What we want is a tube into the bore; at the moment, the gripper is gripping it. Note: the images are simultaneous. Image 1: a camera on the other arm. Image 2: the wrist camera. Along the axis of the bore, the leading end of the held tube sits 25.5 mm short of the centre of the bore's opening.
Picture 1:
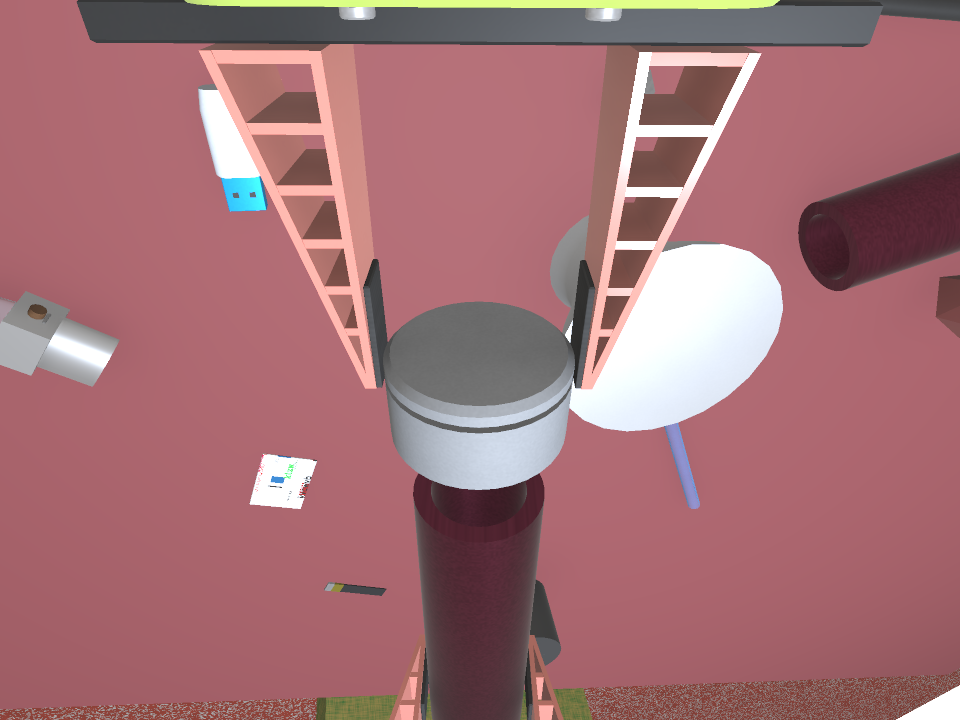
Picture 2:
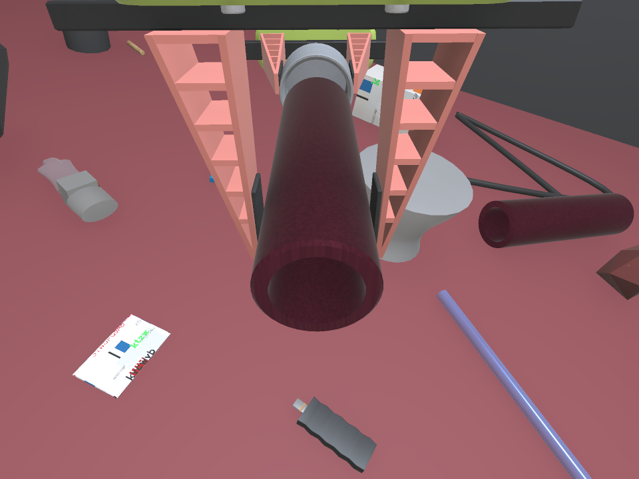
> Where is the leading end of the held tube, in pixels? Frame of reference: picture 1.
[479, 488]
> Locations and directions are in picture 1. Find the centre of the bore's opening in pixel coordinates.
[478, 423]
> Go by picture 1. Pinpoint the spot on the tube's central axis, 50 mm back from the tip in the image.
[477, 591]
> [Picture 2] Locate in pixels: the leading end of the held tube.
[316, 112]
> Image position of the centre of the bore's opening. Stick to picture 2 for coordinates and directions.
[316, 94]
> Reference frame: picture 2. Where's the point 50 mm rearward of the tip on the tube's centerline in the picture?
[316, 155]
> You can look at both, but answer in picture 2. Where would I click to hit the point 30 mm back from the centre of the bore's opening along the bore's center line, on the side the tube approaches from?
[316, 115]
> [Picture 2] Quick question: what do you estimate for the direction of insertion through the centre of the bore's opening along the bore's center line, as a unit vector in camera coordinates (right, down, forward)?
[-0.01, -0.67, 0.74]
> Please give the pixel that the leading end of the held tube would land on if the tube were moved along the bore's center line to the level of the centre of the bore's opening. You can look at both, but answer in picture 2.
[316, 94]
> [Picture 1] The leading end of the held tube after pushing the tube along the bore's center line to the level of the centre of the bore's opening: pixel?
[479, 422]
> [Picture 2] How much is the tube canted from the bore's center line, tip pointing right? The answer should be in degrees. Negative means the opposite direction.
0
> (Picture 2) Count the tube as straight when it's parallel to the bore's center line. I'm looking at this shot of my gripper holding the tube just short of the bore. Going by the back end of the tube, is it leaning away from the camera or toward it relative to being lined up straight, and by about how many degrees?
Toward the camera, 2°
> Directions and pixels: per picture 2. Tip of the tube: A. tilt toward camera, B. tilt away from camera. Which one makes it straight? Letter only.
A
